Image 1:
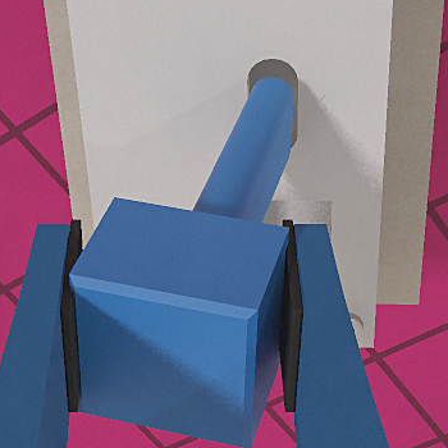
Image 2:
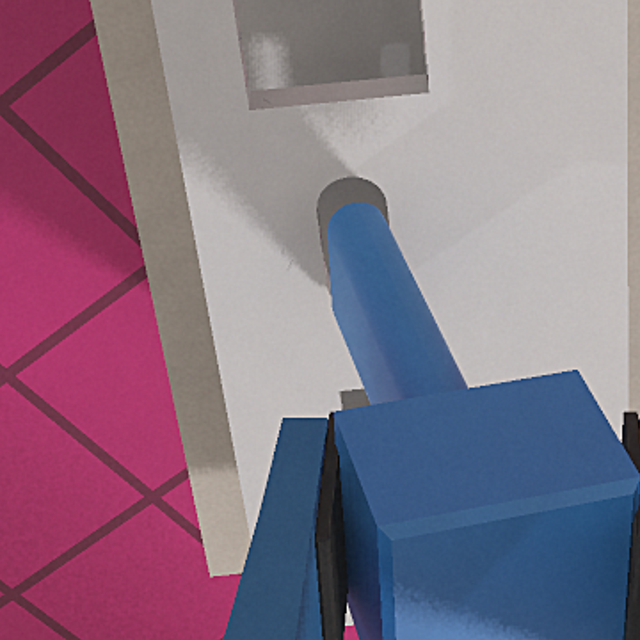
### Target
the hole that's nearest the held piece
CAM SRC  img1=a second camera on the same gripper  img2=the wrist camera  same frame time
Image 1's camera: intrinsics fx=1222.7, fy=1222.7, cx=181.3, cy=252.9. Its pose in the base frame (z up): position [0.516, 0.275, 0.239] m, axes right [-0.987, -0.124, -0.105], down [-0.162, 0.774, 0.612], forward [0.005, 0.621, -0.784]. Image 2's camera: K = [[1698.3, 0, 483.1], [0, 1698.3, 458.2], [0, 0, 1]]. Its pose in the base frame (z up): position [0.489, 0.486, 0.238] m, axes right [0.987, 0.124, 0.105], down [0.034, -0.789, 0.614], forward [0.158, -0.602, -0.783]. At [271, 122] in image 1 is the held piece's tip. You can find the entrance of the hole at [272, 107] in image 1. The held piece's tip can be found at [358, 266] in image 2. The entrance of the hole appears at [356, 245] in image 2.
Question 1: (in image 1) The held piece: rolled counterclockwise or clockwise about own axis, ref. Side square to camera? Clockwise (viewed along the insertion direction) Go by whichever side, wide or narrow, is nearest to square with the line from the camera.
counterclockwise

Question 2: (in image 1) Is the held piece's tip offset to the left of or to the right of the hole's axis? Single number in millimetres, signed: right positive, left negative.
0.0

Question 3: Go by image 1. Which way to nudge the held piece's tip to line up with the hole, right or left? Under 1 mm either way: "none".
none

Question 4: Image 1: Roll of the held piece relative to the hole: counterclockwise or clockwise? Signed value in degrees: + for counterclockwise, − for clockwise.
-3

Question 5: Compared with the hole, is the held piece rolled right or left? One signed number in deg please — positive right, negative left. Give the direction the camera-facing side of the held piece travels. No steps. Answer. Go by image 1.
3

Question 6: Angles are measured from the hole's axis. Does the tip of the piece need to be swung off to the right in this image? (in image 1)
No.

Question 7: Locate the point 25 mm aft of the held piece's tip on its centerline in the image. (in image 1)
[233, 208]

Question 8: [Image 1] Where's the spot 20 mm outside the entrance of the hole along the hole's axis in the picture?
[266, 174]

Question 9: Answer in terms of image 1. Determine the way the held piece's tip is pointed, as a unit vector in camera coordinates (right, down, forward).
[0.28, -0.59, 0.76]

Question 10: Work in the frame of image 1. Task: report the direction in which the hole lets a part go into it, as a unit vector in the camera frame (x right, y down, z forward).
[0.10, -0.61, 0.78]

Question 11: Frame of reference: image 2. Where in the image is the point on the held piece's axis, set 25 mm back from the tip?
[411, 384]

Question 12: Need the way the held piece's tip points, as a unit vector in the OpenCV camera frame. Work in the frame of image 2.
[-0.28, -0.59, 0.75]

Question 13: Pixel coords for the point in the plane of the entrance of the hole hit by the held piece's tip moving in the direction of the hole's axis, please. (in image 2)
[356, 245]

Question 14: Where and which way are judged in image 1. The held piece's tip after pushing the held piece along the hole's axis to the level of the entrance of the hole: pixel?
[272, 107]

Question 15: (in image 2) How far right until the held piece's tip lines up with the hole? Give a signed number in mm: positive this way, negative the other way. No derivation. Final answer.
0.0
